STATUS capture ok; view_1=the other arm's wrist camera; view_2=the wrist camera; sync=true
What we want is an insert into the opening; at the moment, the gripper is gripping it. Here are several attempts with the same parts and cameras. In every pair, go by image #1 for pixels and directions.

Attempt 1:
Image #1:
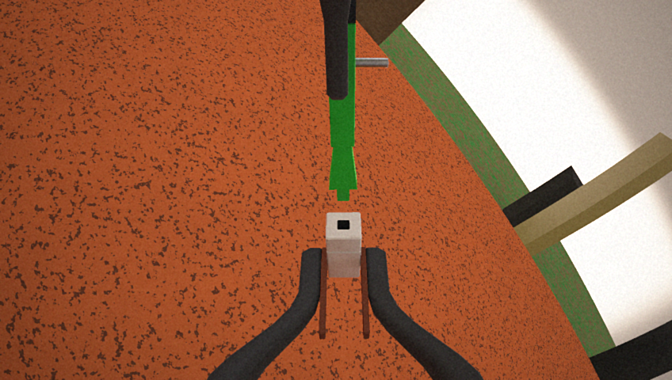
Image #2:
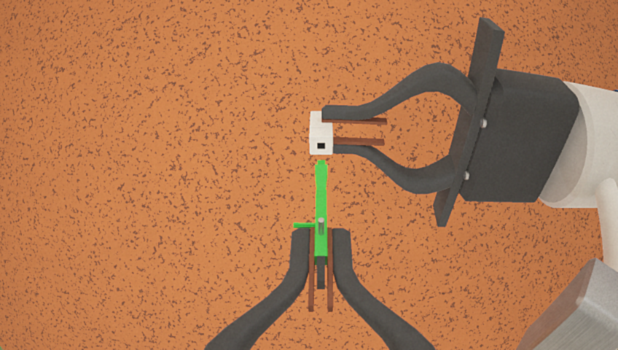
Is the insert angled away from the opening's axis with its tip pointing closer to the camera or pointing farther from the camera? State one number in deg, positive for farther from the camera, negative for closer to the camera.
0
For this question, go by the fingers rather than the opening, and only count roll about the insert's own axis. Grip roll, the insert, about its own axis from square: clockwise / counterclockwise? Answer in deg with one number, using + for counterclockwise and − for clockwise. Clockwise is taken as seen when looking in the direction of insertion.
0
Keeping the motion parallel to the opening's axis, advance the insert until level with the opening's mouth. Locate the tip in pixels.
x=343, y=224
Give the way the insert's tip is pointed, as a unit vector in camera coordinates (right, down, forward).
[0.02, 0.71, 0.71]
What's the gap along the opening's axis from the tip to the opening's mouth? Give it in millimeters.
13 mm

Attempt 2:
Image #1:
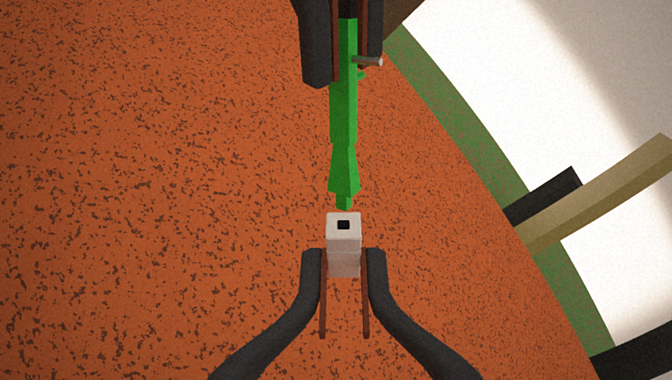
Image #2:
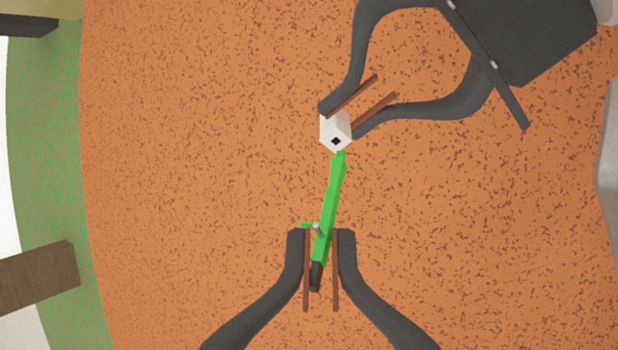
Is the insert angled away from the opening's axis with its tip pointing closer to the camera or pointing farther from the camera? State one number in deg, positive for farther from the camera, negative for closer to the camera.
-15
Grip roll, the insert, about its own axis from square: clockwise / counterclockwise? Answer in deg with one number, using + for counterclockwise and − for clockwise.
15
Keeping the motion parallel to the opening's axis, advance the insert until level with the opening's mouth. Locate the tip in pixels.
x=344, y=232
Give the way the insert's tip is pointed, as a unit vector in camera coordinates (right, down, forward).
[0.02, 0.87, 0.50]
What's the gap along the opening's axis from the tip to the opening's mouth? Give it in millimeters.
12 mm

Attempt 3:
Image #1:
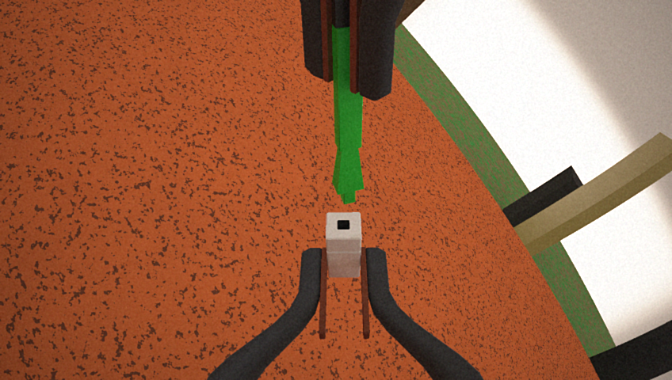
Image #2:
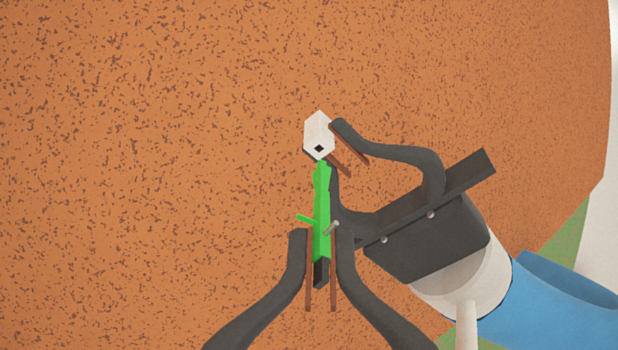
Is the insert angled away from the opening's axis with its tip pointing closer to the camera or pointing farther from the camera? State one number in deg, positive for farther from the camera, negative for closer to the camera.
-1
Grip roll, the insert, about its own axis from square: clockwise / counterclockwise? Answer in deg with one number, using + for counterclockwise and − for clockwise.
-31
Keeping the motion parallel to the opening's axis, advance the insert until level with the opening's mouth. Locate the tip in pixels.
x=347, y=224
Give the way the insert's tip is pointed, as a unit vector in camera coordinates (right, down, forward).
[0.02, 0.72, 0.70]
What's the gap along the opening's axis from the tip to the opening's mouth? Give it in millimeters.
12 mm

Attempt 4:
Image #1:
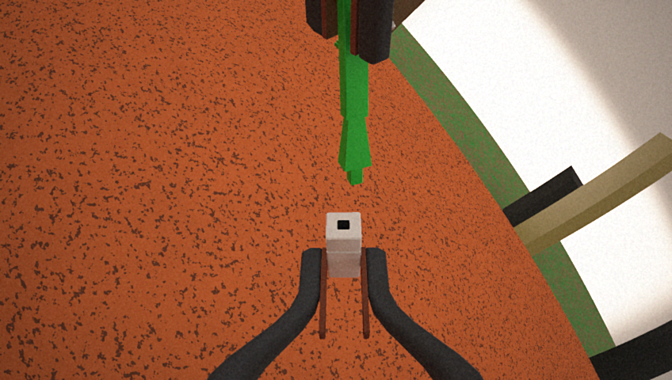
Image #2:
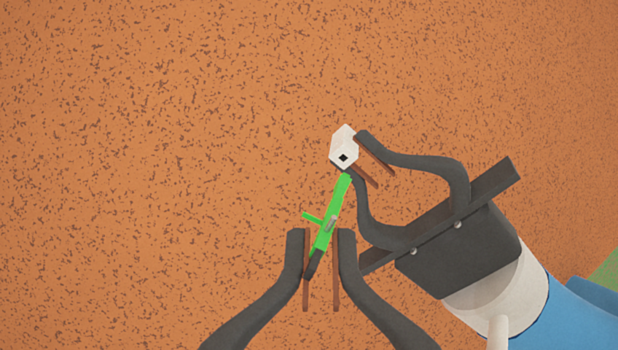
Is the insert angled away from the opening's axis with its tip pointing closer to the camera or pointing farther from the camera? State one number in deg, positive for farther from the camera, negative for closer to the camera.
-9
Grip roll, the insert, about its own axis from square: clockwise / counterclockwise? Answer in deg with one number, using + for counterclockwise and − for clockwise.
-22
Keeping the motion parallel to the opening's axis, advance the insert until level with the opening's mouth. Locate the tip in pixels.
x=353, y=224
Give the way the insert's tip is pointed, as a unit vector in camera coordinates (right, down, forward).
[0.03, 0.81, 0.59]
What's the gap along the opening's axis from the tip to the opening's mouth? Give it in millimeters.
19 mm

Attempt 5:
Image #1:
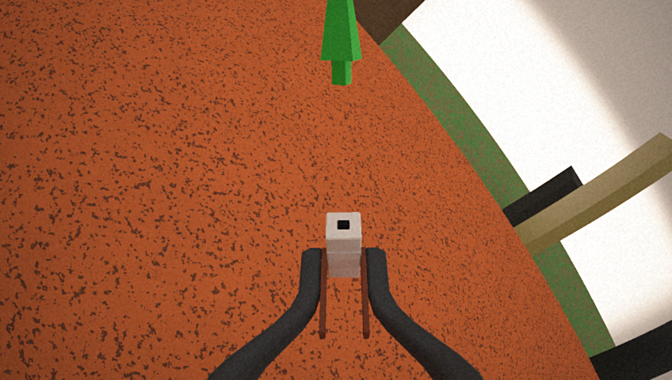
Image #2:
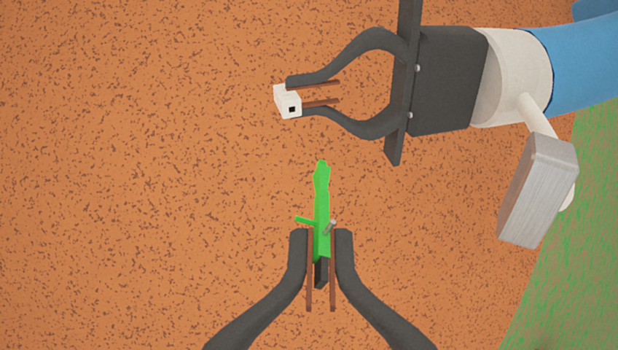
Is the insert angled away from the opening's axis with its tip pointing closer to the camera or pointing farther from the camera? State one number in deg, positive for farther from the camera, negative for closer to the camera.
-19
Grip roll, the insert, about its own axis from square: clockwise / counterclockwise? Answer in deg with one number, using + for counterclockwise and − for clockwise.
-23
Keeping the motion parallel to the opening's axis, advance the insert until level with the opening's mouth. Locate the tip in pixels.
x=343, y=225
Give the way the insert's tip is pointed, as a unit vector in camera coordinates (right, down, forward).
[0.02, 0.90, 0.44]
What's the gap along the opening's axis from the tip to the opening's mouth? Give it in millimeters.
51 mm
